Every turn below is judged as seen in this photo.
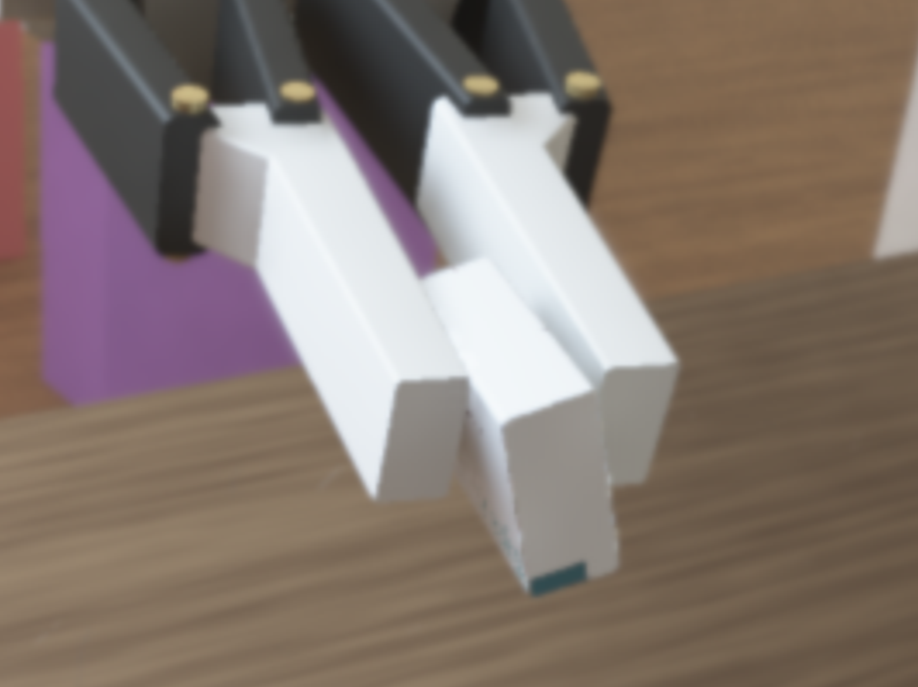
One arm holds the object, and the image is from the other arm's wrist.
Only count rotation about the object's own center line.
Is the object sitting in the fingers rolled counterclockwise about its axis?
yes
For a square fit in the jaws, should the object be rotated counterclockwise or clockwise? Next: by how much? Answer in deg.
17.4° clockwise
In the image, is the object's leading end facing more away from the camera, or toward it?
toward
